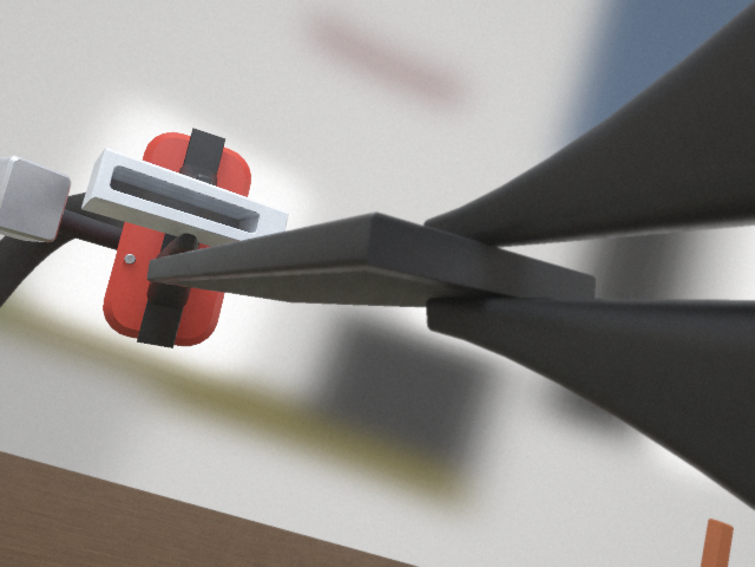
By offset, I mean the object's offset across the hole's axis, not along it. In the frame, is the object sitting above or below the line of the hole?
Below

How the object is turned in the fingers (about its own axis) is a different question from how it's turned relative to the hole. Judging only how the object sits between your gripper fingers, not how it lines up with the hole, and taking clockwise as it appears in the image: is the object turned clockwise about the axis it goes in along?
Yes

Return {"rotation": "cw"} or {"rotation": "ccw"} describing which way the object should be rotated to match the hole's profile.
{"rotation": "cw"}

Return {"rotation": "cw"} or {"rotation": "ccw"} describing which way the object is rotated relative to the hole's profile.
{"rotation": "ccw"}

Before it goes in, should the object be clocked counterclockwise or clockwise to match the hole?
clockwise
